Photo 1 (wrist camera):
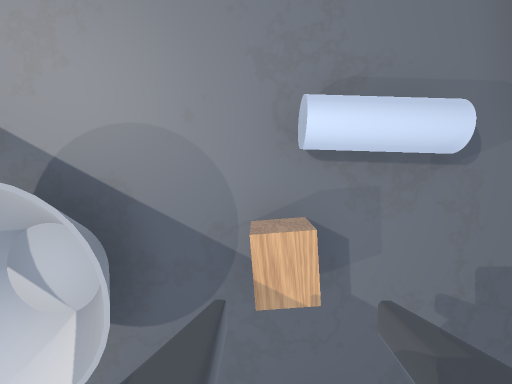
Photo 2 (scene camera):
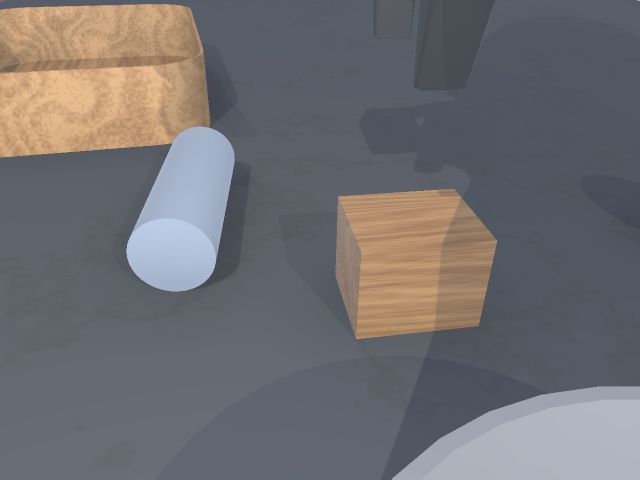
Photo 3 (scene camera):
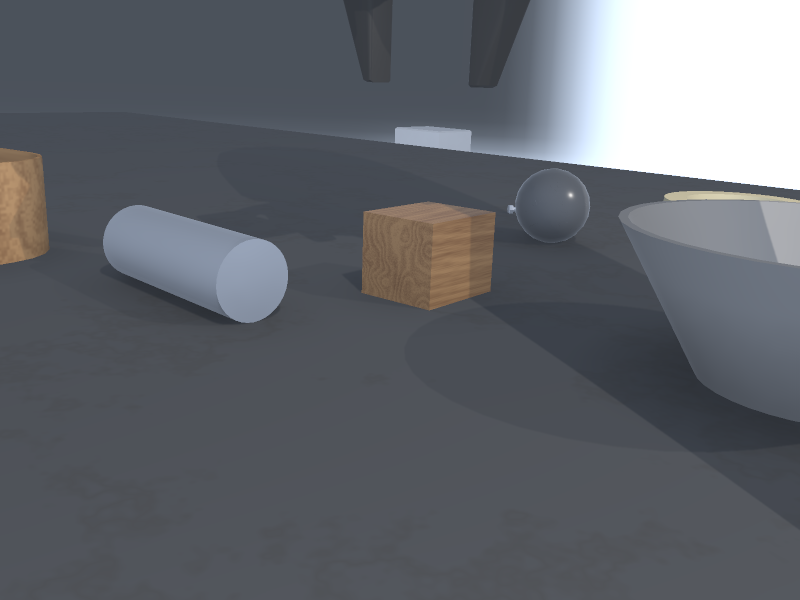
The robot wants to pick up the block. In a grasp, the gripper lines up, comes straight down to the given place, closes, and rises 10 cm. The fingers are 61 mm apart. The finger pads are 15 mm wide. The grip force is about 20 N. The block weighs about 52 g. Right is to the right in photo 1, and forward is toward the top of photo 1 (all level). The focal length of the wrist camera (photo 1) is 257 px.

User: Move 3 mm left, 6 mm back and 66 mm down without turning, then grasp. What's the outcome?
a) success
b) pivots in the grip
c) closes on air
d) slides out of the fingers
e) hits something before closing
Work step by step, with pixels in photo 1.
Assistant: Open fingertips: [234, 266] and [326, 266]
Their height above the table: 35 mm
Way in: clear.
The fingers overlap it by 6 mm from their tips.
Width at the pads: 43 mm
Once gripped, the pads press on it head-on.
Weight: about 52 g
Center of mass: [282, 259], 1 mm horizontally from the middle of where it's gripped
The pads can hold that.
Answer: a

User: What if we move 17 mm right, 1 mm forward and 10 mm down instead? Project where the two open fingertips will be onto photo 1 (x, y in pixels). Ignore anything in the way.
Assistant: [266, 299] and [404, 299]

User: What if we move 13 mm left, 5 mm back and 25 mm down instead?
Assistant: [206, 295] and [328, 296]

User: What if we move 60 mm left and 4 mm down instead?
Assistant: [85, 310] and [229, 310]

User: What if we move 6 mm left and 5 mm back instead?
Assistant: [213, 327] and [362, 327]

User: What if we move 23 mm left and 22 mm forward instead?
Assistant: [168, 262] and [321, 262]

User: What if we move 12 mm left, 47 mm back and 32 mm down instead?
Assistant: [213, 361] and [324, 362]

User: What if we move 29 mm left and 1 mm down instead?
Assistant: [155, 314] and [304, 315]
